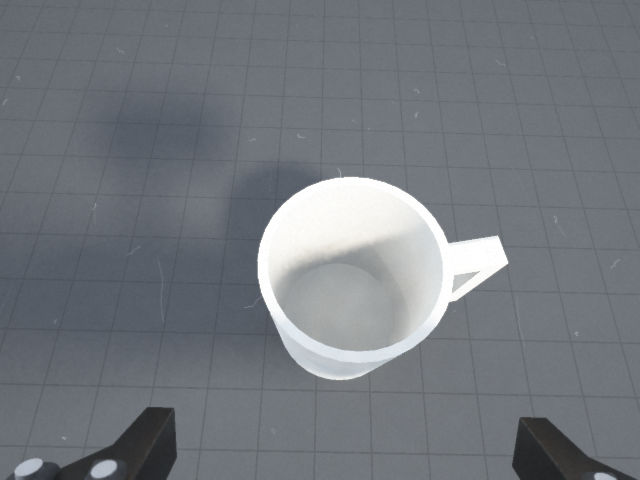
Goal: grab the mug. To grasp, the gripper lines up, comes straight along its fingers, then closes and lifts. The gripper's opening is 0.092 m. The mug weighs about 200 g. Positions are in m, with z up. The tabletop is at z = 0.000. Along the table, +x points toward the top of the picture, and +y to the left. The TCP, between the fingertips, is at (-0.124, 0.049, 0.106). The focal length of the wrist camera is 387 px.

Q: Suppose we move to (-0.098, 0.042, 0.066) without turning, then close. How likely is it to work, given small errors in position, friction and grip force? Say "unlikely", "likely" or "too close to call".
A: unlikely

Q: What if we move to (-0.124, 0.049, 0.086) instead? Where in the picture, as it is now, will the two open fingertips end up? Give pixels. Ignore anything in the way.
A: (196, 429) and (484, 436)

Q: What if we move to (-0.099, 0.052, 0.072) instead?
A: (206, 353) and (450, 360)

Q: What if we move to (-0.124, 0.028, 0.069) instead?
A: (267, 426) and (522, 433)

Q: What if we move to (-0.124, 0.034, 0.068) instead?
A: (253, 426) and (506, 433)

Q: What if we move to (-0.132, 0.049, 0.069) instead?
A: (206, 450) and (468, 457)
